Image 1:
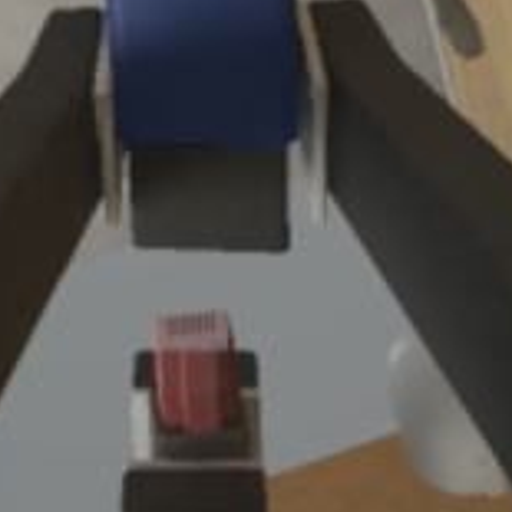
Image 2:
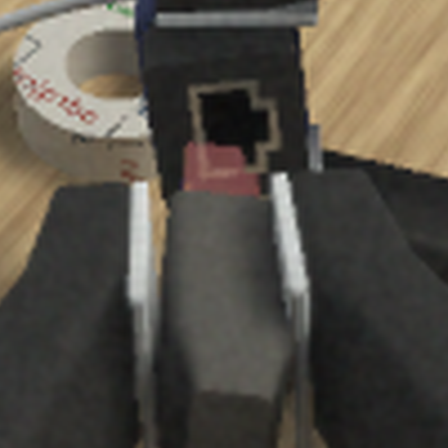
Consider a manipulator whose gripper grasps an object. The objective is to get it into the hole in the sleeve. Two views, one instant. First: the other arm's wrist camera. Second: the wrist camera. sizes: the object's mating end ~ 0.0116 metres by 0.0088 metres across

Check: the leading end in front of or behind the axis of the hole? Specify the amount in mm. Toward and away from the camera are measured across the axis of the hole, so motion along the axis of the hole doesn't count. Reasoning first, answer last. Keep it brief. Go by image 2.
Image 2: leading end at (209, 186), hole at (228, 129)
Image 1: leading end at (193, 326), hole at (213, 207)
Let g be the gap along the axis, d the offset away from image 2's camera, and s the offset to the right in image 2
s ≈ -3.1 mm
In image 2 it looks 6.7 mm out along the axis: 0.44 g + 0.9 d + 0.02 s = 6.7
In image 1 it looks 17.6 mm out along the axis: 0.84 g + 0.02 d + 0.55 s = 17.6
Solving: g = 23.1 mm, d = -3.8 mm
So: 3.8 mm in front
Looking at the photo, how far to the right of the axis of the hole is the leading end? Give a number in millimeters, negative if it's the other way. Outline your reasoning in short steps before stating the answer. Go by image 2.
Leading end at (209, 186), hole at (228, 129)
Gap along the axis ≈ 23.2 mm
Pushed straight in, it lands at (203, 106)
Its miss has a component of 22.7 px to the left
Scale that way ≈ 7.26 px/mm
Offset = 22.7 / 7.26 = 3.1 mm
So: -3.1
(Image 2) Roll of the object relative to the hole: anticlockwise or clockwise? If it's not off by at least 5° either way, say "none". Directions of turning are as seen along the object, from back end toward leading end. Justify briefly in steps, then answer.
Across its leading end, its midline runs from (173, 182) to (245, 189)
Matched to the hole, that would run from (173, 190) to (245, 182)
So it's rolled about 14° clockwise
So: Clockwise
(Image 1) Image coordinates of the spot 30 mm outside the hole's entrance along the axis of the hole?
(220, 378)
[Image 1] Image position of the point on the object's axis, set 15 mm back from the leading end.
(197, 406)
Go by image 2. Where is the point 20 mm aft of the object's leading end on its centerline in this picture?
(215, 274)
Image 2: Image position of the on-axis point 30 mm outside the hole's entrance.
(240, 240)
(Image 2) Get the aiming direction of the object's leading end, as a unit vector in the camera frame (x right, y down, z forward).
[0.05, -0.32, 0.94]
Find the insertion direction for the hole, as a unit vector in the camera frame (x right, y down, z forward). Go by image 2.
[0.05, -0.32, 0.94]
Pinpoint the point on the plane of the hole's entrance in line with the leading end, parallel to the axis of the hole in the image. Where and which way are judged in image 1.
(187, 194)
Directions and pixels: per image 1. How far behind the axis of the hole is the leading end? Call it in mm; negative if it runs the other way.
3.3
